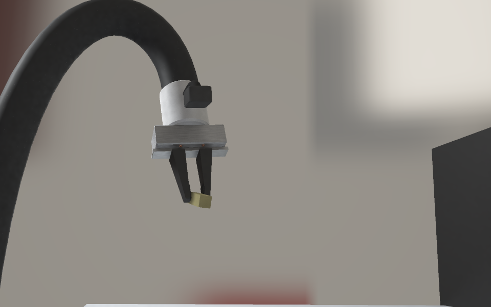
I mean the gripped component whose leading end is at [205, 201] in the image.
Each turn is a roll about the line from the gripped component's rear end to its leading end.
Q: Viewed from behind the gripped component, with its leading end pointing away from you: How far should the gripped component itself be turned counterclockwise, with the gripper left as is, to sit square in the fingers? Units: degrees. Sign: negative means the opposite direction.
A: -10
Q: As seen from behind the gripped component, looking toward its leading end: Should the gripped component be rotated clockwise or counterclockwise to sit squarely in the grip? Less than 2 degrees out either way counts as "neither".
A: Clockwise
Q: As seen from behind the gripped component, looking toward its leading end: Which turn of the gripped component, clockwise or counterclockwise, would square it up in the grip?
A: Clockwise
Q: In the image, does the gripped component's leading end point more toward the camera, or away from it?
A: Toward
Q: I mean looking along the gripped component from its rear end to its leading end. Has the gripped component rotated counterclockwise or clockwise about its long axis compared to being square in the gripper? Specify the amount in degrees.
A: 10 degrees counterclockwise
